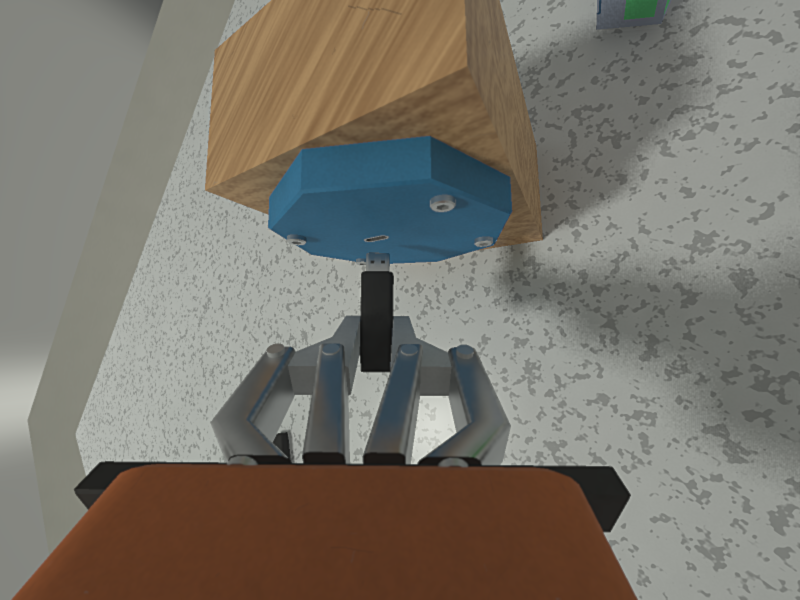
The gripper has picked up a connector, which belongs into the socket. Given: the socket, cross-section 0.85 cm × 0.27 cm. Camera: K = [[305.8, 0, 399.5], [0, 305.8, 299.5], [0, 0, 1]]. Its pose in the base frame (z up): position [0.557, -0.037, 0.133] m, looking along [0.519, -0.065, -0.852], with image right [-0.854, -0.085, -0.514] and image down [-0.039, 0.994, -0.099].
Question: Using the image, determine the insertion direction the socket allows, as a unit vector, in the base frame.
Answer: [0.11, -0.99, 0.00]

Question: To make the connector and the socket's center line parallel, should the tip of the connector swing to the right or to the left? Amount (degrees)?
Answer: Left, 1 deg

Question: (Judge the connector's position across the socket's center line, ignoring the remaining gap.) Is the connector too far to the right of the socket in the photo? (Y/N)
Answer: Y

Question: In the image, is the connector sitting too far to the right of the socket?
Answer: Yes

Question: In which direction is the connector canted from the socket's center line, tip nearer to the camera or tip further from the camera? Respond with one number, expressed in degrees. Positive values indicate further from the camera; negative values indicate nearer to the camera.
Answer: 0

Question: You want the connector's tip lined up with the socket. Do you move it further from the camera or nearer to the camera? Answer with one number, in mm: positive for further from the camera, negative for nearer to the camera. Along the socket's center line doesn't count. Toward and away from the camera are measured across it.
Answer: -1.2

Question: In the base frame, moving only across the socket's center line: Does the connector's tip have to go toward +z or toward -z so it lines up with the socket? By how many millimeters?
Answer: +z, 1.3 mm

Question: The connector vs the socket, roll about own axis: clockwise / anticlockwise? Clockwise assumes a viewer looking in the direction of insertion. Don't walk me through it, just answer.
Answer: Clockwise
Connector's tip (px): (378, 253)
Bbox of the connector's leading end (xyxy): [366, 252, 389, 254]
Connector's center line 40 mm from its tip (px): (376, 369)
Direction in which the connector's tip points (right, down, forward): [0.00, -0.99, 0.12]
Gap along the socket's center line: 4.9 mm
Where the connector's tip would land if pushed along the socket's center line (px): (378, 239)
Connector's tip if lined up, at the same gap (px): (376, 252)
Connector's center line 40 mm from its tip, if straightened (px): (378, 369)
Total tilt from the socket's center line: 1 deg
